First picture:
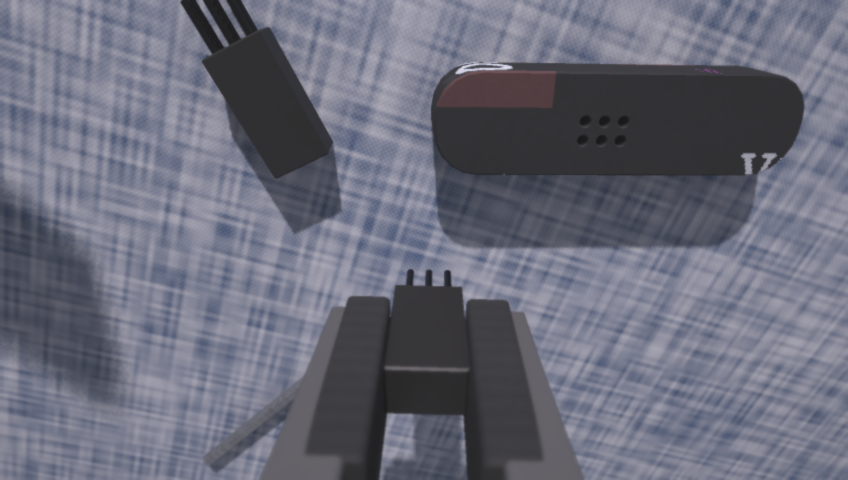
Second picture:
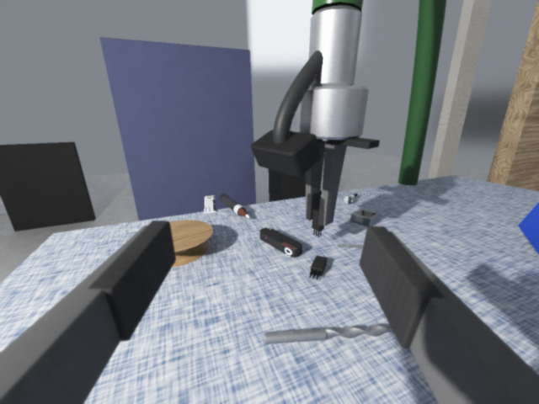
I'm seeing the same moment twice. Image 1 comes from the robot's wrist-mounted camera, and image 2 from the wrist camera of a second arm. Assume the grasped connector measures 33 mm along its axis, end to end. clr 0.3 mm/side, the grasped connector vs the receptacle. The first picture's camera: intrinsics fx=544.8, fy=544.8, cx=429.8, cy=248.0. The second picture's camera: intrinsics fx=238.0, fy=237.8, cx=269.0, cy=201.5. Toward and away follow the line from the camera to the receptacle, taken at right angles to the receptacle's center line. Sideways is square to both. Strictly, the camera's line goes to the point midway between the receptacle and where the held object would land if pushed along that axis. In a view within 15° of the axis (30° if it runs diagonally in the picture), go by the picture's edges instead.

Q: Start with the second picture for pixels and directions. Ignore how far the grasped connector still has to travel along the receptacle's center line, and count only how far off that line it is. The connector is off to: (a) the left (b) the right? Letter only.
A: b
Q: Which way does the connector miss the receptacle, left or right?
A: right
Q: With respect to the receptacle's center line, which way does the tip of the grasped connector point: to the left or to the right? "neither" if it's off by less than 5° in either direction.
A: neither
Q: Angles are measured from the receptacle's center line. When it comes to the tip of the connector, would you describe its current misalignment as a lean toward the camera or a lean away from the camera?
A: Away
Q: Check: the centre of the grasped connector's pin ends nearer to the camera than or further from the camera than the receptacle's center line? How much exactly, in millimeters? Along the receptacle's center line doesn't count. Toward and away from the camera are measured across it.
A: 1.8 mm nearer
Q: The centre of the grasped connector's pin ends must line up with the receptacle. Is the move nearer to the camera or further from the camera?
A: further
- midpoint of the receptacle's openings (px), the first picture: (603, 131)
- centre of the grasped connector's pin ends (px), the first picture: (428, 280)
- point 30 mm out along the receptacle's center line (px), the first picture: (678, 187)
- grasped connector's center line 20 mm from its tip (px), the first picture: (427, 339)
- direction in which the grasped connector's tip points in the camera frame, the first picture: [0.01, -0.41, 0.91]
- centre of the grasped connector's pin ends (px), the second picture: (317, 235)
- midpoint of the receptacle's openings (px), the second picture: (282, 237)
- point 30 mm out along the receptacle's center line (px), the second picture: (281, 215)
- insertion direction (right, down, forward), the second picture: [0.02, 0.95, 0.32]
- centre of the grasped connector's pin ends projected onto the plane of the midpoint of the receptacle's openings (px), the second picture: (317, 240)
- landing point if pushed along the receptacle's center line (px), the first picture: (427, 266)
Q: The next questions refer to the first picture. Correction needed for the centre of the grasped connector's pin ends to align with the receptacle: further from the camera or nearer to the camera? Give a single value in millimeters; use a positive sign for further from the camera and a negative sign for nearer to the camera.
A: -8.8
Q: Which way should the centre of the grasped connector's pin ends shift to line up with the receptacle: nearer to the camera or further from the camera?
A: nearer
